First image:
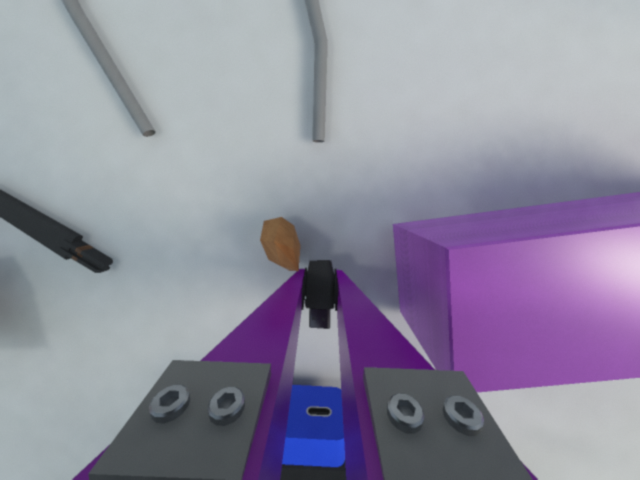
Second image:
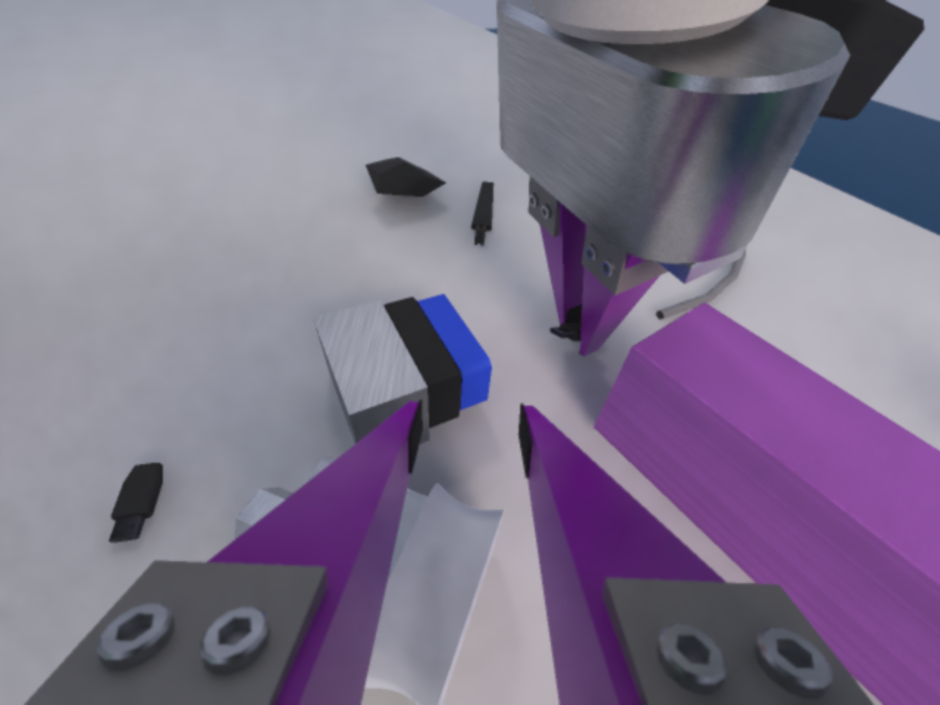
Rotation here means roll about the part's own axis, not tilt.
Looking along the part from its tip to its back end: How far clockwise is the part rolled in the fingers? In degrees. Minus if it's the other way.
-20
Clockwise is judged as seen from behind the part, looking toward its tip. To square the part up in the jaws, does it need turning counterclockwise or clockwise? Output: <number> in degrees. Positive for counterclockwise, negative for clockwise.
20
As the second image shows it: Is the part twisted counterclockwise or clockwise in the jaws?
Counterclockwise
